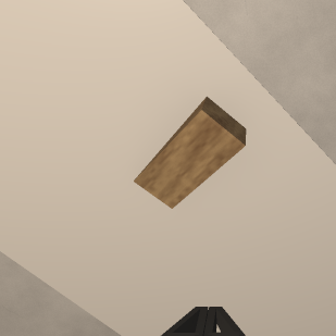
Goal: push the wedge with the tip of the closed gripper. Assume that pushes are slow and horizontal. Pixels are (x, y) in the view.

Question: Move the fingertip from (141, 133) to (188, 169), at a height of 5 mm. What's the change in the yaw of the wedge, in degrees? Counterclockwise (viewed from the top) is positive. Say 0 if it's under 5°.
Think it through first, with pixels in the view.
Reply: In the view, it goes mostly right.
The center of mass is at (197, 149).
The push's line passes below the center of mass.
Pushing right, below the center of mass, turns it counterclockwise.
Answer: 43
